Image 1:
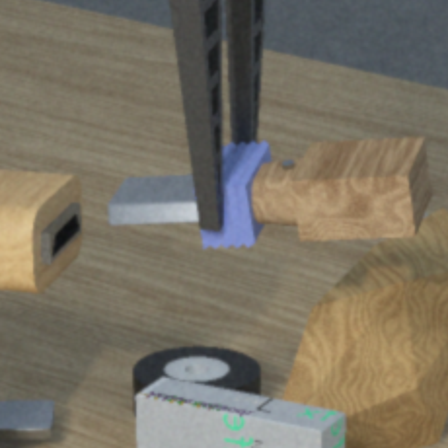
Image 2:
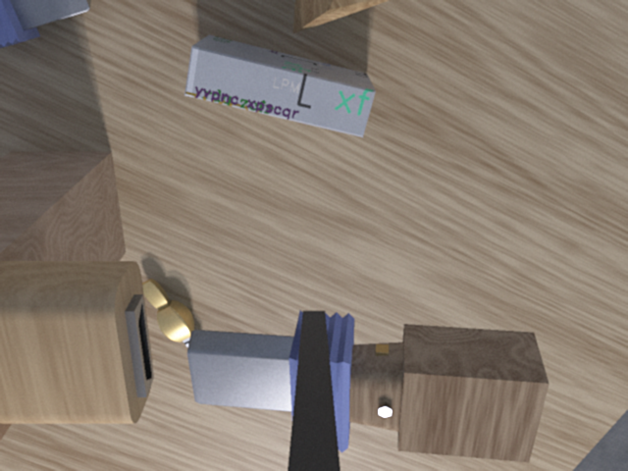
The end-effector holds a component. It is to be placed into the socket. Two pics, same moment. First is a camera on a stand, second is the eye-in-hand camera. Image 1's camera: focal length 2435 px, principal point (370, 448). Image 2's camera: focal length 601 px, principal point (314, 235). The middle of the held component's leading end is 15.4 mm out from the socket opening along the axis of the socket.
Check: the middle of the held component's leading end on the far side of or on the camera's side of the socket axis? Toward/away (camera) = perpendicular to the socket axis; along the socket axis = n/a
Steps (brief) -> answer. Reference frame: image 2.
Image 2: tip at (194, 371), socket at (144, 346)
Image 1: tip at (118, 199), socket at (66, 233)
Let g be the gap along the axis, d the offset away from image 2's camera, and s the offset downward in image 2
s ≈ 6.4 mm
In image 2 it looks 12.4 mm out along the axis: 0.96 g + 0.27 d - 0.01 s = 12.4
In image 1 it looks -10.4 mm across the axis (down is positive): 0.96 d - 0.28 s = -10.4
Solving: g = 15.5 mm, d = -9.0 mm
Answer: Camera's side

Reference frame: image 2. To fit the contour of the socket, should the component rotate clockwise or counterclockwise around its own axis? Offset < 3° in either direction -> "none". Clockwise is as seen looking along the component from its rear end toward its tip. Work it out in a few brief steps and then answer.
Across its tip, its midline runs from (188, 338) to (198, 401)
Matched to the socket, that would run from (190, 335) to (197, 405)
So it's rolled about 7° counterclockwise
Answer: Clockwise

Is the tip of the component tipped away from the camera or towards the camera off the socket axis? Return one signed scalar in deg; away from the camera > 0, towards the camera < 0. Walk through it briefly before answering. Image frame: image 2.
If it were straight, the component would be seen about 79° from end-on
It's seen about 73° from end-on
Its rear end leans 79 - 73 = 6° towards the camera, so its tip points away from the camera
Answer: 6

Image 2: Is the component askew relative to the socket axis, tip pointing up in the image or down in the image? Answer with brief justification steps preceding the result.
Tip at (194, 371)
50 mm back along its center line: (390, 386)
If it were straight, that would be at (389, 371)
The difference has a component of 14.4 px down in the image
At about 4.09 px/mm, that's 14.4 / 4.09 = 3.5 mm
Its rear end leans asin(3.5 / 50) = 4° that way, so its tip points up in the image
Answer: Up

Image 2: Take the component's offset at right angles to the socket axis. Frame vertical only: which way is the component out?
Toward the bottom

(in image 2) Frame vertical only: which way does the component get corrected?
Toward the top
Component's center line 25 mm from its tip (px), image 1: (206, 195)
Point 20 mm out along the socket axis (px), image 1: (136, 239)
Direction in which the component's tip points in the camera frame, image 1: [-0.97, 0.02, 0.23]
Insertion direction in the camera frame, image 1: [-0.98, -0.09, 0.18]
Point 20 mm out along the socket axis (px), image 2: (218, 346)
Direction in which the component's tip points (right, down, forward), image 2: [-0.99, -0.05, 0.11]
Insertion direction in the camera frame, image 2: [-1.00, 0.00, 0.00]
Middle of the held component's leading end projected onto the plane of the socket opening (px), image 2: (133, 371)
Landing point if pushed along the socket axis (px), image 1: (64, 195)

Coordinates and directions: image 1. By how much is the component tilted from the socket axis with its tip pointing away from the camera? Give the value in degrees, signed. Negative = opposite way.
2

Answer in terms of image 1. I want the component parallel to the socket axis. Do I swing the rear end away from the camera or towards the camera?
Away
